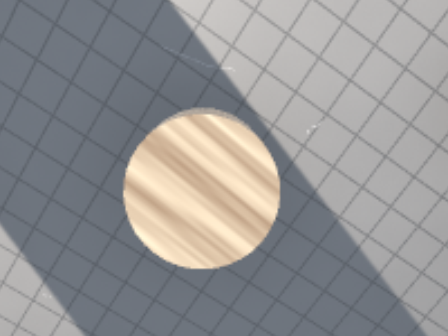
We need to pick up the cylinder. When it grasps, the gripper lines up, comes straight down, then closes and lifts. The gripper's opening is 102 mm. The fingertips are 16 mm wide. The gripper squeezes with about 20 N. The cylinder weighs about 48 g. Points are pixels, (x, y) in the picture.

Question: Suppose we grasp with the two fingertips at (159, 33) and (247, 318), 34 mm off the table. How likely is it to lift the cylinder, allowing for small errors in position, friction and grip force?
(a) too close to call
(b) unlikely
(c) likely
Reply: a
